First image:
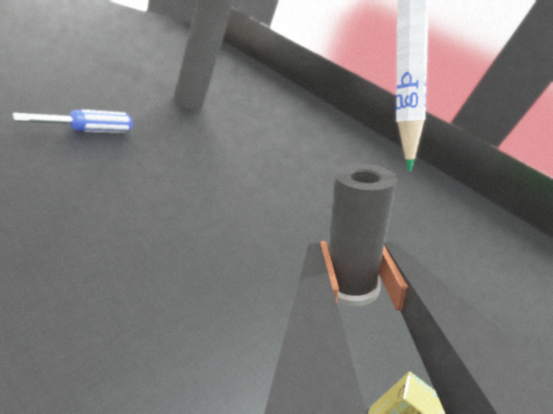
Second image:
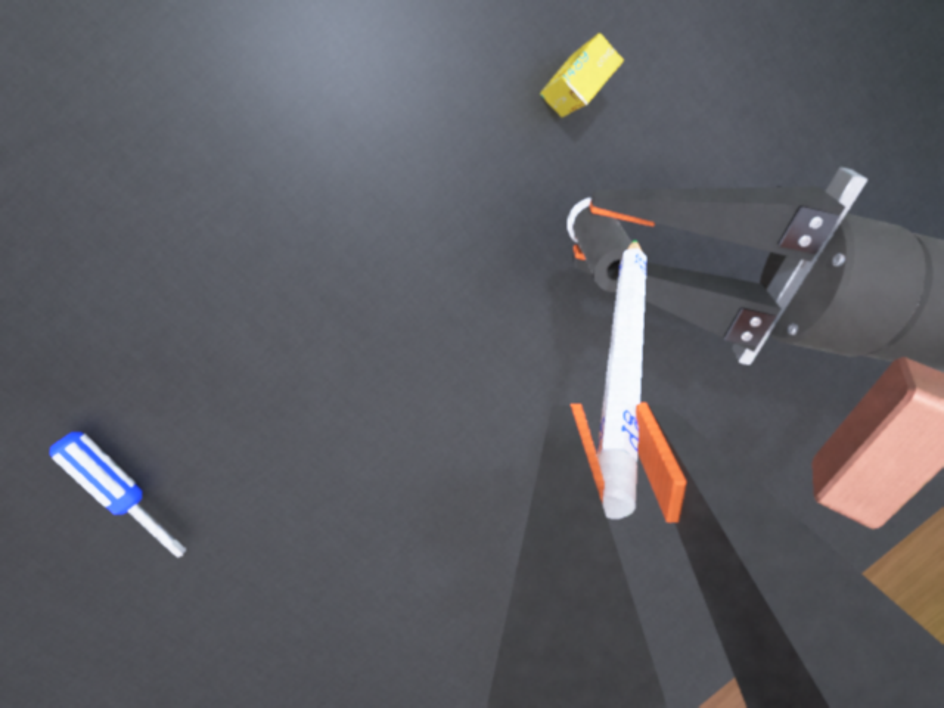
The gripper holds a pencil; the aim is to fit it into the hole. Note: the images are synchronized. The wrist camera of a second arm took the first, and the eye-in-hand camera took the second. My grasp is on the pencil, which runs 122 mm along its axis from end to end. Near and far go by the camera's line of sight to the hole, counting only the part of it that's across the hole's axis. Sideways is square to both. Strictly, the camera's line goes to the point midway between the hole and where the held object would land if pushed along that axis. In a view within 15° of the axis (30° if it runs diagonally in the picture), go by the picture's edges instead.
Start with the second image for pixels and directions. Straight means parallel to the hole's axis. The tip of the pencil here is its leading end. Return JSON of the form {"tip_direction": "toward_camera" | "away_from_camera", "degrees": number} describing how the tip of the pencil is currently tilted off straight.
{"tip_direction": "away_from_camera", "degrees": 11}
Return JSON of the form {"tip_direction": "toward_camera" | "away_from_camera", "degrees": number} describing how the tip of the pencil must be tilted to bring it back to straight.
{"tip_direction": "toward_camera", "degrees": 11}
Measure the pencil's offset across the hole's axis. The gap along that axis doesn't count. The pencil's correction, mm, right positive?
-10 mm
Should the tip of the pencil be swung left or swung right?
It should be swung left.
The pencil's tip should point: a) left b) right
a
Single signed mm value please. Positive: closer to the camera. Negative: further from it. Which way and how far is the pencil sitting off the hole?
8
